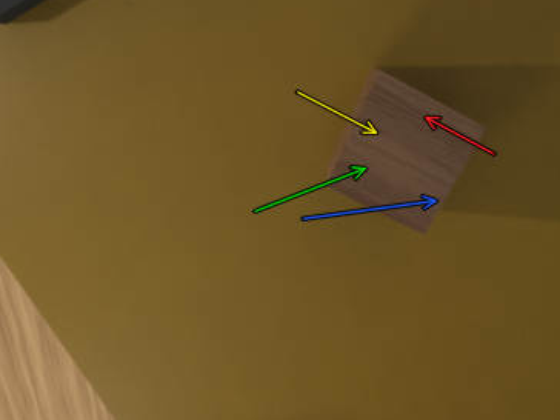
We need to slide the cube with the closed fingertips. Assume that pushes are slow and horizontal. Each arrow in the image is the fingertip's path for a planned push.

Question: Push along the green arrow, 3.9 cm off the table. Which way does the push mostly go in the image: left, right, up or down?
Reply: right

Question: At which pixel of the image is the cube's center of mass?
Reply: (397, 149)

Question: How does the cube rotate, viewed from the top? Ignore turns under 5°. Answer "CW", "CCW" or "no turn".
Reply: no turn
